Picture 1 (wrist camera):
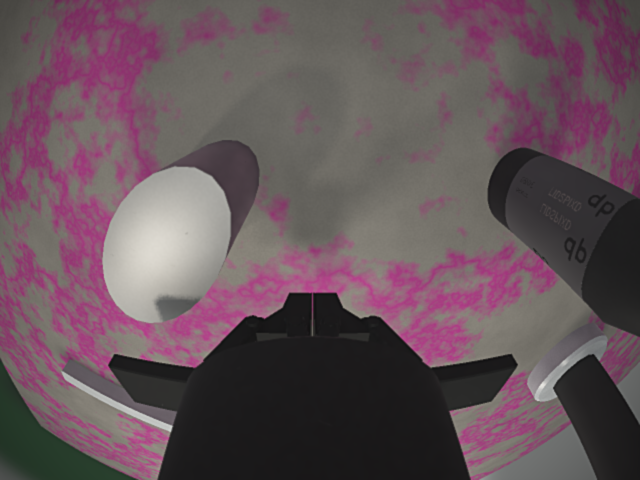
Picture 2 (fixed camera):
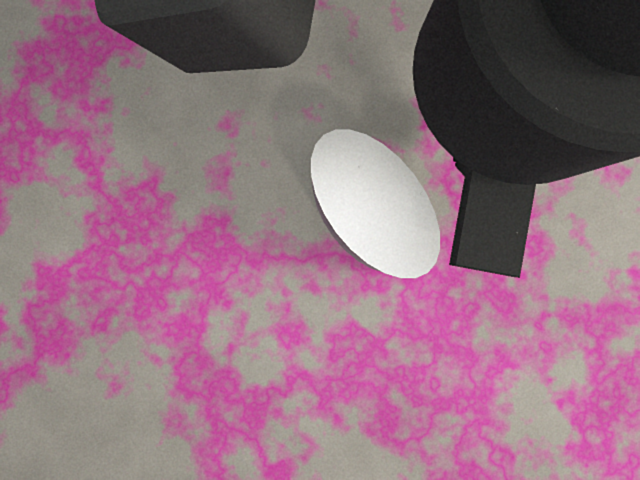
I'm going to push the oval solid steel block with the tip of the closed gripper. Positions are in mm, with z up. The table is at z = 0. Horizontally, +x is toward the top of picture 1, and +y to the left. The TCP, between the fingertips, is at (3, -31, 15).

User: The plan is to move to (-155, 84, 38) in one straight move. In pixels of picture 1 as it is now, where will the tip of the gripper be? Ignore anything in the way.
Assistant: (177, 454)

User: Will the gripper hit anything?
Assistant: No.

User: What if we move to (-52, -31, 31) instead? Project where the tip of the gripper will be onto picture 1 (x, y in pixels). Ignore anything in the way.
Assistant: (314, 402)

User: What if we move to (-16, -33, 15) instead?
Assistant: (318, 331)

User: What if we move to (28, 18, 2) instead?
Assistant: (199, 234)
